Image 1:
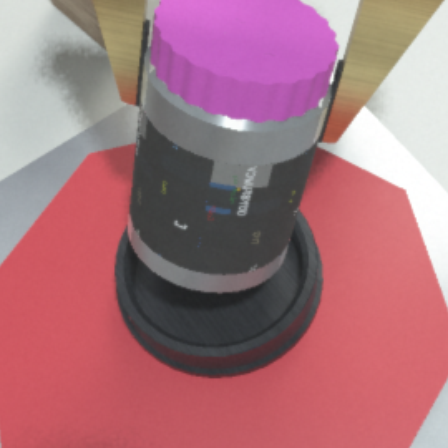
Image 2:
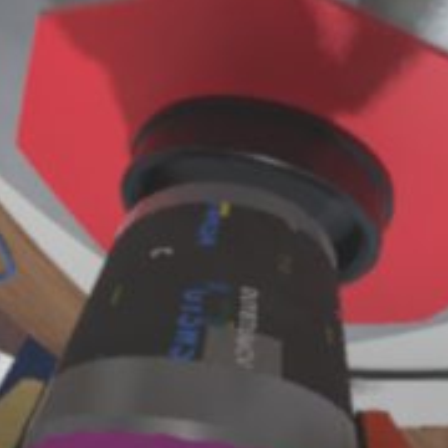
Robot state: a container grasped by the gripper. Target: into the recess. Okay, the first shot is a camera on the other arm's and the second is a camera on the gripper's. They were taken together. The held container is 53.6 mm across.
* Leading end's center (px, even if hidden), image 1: (207, 237)
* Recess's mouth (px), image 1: (215, 260)
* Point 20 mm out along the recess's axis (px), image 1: (209, 233)
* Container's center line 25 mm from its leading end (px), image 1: (218, 180)
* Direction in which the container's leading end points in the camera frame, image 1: [-0.20, 0.66, 0.72]
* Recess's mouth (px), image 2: (245, 235)
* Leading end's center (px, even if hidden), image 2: (224, 263)
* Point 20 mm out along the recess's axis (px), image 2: (223, 298)
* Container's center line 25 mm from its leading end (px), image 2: (213, 334)
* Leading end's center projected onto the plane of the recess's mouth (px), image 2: (237, 228)
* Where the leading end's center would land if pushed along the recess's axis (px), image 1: (211, 252)
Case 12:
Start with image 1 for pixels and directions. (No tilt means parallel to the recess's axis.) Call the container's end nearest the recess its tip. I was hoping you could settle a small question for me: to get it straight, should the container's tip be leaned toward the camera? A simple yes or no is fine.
No
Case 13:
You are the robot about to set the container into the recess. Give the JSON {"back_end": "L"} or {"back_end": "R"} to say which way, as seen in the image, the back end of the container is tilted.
{"back_end": "R"}
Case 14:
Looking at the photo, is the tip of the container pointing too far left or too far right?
It's pointing too far left.
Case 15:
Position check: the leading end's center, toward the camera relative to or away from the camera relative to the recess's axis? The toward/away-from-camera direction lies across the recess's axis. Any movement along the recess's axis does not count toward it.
Away
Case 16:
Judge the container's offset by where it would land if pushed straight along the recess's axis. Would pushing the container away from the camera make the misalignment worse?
Yes
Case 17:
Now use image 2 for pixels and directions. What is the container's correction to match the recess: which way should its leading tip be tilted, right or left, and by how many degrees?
Right, 7 degrees
